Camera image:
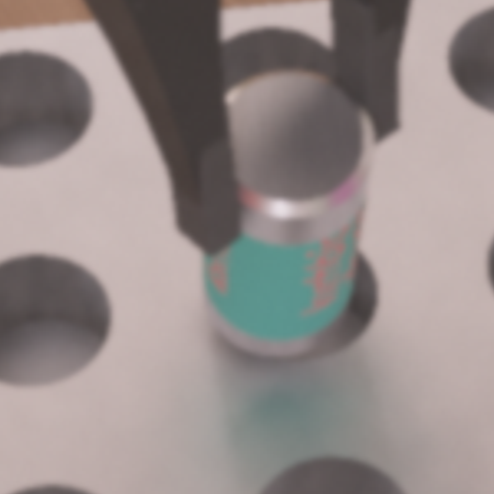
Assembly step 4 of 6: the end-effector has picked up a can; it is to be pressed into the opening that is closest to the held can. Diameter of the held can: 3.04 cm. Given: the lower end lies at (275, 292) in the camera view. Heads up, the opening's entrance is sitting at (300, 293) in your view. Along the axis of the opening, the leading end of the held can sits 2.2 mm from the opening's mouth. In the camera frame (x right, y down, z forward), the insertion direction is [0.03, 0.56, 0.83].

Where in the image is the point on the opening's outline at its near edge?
(301, 360)
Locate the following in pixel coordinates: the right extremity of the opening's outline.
(379, 291)
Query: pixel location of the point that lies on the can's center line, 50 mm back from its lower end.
(287, 179)
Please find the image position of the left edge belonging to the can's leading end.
(211, 292)
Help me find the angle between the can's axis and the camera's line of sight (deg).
25.1°
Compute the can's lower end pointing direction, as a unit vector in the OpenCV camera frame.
[-0.03, 0.43, 0.90]
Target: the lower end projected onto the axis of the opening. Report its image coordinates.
(300, 287)
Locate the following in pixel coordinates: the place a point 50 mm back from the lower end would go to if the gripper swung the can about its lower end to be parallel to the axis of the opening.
(272, 146)
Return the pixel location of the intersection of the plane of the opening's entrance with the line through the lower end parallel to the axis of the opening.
(275, 298)
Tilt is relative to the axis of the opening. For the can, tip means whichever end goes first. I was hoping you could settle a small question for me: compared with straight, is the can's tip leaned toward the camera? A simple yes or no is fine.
No
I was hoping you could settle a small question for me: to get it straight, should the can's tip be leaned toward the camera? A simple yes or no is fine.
Yes
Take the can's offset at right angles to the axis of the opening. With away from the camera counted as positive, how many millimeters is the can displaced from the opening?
-1.3 mm
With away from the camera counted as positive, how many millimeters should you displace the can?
1.3 mm
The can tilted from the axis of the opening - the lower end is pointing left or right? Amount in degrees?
left, 3.2°
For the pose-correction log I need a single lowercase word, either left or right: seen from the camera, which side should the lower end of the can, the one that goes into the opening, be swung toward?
right
